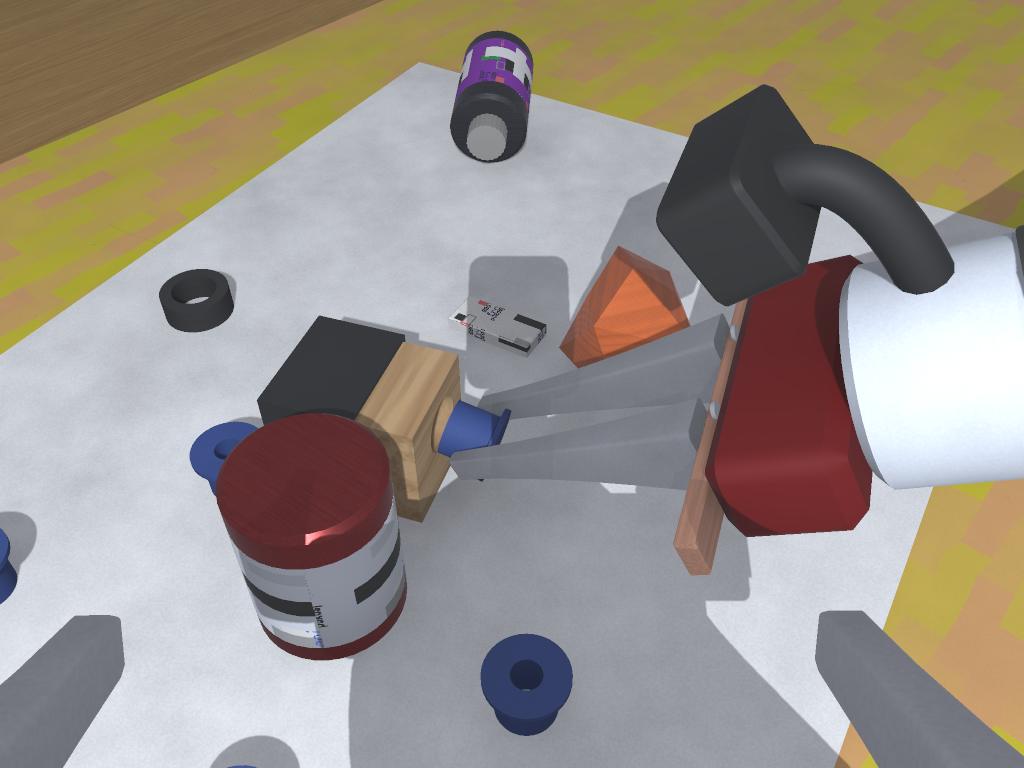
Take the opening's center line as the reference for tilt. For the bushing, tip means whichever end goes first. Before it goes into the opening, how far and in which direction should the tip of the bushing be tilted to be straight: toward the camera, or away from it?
9.7° away from the camera

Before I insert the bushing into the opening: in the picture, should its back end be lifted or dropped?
Lifted
